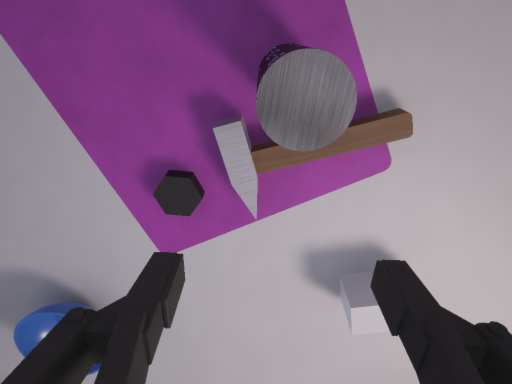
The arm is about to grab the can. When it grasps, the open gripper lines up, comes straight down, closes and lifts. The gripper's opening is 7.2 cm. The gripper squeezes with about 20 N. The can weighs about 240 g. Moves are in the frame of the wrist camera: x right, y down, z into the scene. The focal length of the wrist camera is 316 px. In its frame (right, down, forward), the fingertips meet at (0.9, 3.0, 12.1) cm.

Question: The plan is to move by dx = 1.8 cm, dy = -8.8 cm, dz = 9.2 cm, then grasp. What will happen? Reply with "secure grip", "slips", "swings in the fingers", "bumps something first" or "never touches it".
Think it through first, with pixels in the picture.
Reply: Open fingertips: (242, 103) and (349, 107)
Their height above the table: 8.8 cm
Way in: clear.
The fingers overlap it by 4.6 cm from their tips.
Width at the pads: 5.1 cm
Once gripped, the pads press on it about 10° from head-on.
Weight: about 240 g
Center of mass: (294, 85), 1.0 cm horizontally from the middle of where it's gripped
The pads can hold that.
Answer: secure grip

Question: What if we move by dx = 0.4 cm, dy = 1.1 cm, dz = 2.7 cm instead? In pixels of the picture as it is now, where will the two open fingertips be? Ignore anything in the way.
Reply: (207, 275) and (360, 281)

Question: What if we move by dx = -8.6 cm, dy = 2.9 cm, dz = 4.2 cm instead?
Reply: (36, 303) and (176, 308)
